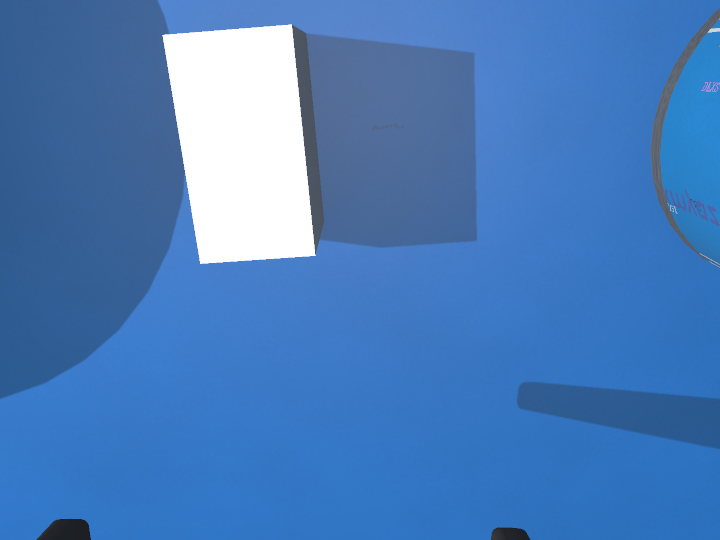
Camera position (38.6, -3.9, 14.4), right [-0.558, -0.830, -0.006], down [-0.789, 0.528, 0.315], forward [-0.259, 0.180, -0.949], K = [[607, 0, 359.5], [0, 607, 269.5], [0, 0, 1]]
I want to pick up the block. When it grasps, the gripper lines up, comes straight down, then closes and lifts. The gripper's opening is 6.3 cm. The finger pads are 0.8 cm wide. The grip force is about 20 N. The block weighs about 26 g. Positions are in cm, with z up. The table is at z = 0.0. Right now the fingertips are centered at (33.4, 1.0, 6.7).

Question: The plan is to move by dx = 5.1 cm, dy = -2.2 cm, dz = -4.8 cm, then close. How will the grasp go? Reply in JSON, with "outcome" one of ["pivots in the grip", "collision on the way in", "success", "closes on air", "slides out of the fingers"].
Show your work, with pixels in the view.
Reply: Open fingertips: (105, 146) and (413, 152)
Their height above the table: 1.9 cm
Way in: clear.
The fingers overlap it by 1.0 cm from their tips.
Width at the pads: 2.3 cm
Once gripped, the pads press on it about 5° from head-on.
Weight: about 26 g
Center of mass: (255, 142), 0.1 cm horizontally from the middle of where it's gripped
The pads can hold that.
Answer: {"outcome": "success"}

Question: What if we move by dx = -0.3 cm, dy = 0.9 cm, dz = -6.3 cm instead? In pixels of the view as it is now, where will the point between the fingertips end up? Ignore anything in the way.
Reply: (295, 385)

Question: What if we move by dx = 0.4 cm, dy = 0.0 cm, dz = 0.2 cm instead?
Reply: (274, 531)

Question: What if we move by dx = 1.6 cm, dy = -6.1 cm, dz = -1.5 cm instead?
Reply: (556, 225)

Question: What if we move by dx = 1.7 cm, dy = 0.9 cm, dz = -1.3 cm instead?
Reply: (201, 442)
